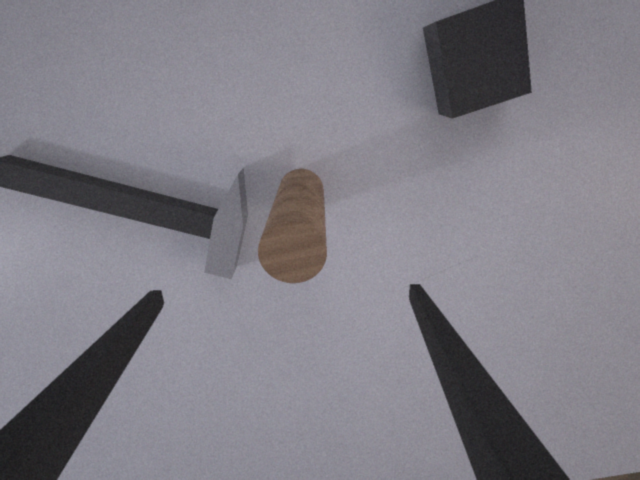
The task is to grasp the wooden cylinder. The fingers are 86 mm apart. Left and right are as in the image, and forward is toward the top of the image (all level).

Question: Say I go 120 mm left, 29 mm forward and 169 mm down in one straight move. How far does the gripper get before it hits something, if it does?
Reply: All the way
